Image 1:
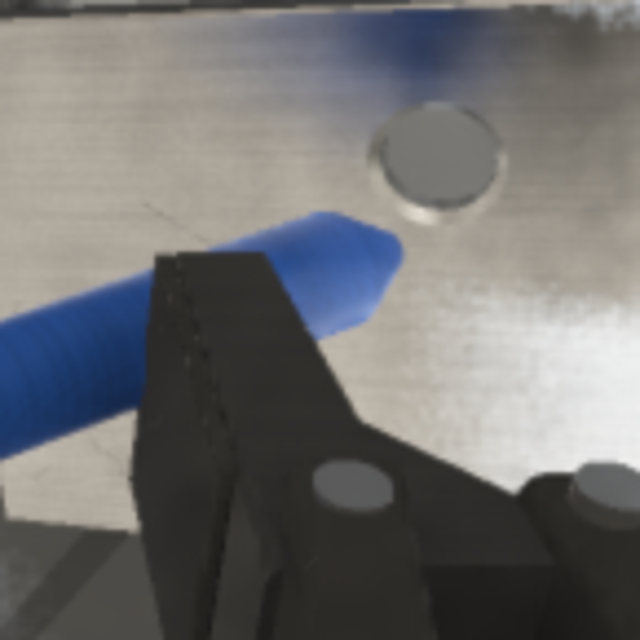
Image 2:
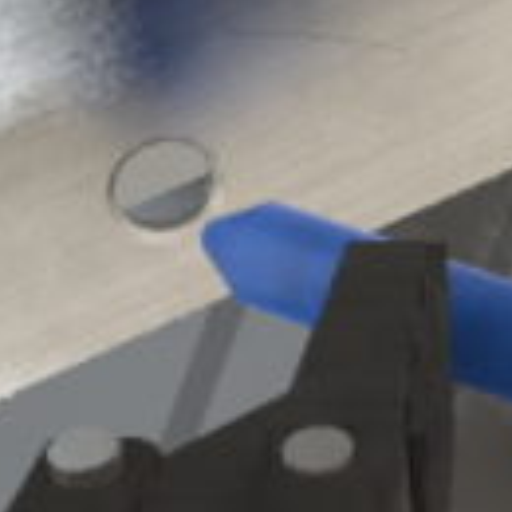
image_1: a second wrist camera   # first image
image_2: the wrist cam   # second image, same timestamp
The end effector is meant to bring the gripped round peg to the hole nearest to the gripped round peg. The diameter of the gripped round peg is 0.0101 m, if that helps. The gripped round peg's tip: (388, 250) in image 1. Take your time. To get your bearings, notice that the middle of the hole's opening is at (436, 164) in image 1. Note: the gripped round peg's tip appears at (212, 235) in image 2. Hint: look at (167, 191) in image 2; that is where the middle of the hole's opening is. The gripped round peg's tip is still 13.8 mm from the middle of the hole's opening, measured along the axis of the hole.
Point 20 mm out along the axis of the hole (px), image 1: (393, 268)
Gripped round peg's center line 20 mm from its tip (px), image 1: (209, 314)
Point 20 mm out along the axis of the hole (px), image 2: (220, 287)
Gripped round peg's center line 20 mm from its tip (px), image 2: (382, 295)
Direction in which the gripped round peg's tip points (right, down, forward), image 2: [-0.86, -0.29, 0.42]
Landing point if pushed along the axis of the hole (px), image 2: (176, 172)
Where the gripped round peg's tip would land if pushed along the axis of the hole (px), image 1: (418, 180)
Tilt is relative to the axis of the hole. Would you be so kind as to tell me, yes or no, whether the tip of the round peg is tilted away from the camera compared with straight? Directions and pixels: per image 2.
No
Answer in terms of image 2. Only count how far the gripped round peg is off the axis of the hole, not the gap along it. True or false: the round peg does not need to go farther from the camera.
False
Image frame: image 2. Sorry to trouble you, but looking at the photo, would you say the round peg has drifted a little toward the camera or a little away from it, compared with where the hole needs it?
toward
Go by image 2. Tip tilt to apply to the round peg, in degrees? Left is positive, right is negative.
-31.5°
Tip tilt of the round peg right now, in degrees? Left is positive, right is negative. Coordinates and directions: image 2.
+31.5°
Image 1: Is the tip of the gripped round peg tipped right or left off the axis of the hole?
Right
